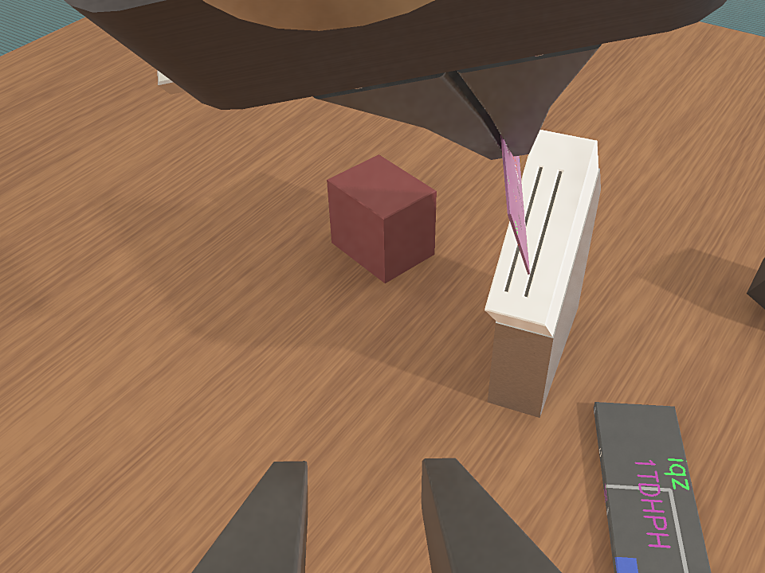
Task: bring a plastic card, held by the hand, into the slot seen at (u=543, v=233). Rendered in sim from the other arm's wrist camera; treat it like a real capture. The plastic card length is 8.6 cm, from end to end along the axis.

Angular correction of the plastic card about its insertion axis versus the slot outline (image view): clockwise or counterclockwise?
clockwise
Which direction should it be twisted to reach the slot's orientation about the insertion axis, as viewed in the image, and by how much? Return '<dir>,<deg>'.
clockwise,20
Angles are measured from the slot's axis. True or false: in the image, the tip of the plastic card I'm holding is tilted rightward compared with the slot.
False
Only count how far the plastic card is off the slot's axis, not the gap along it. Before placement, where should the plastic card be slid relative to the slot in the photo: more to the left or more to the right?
It should be slid more to the right.
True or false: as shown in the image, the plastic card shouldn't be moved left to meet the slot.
True
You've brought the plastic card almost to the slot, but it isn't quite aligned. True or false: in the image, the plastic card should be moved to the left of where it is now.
False
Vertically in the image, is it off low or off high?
High
